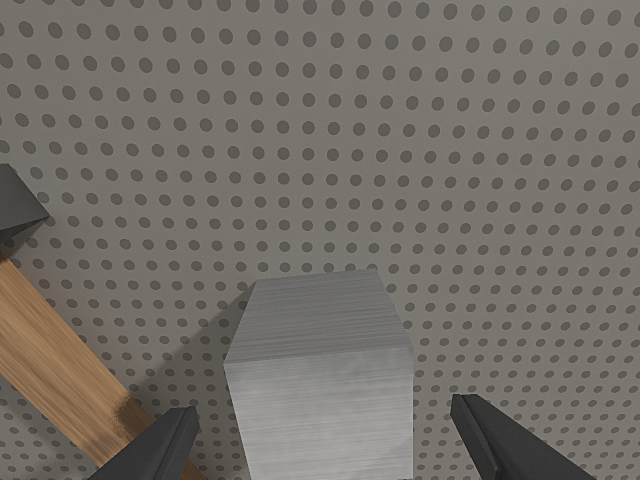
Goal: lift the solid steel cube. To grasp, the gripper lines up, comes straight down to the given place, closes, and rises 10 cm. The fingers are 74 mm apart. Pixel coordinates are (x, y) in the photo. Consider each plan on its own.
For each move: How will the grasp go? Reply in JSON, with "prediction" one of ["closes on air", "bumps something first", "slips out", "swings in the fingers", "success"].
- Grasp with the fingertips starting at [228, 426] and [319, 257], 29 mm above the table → {"prediction": "slips out"}
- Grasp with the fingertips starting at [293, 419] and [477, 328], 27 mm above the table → {"prediction": "bumps something first"}
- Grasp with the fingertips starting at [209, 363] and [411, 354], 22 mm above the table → {"prediction": "success"}
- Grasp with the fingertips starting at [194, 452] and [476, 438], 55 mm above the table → {"prediction": "closes on air"}
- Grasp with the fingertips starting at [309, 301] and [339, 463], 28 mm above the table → {"prediction": "success"}
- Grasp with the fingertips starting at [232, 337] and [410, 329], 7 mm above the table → {"prediction": "success"}
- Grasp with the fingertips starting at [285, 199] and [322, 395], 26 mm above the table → {"prediction": "bumps something first"}
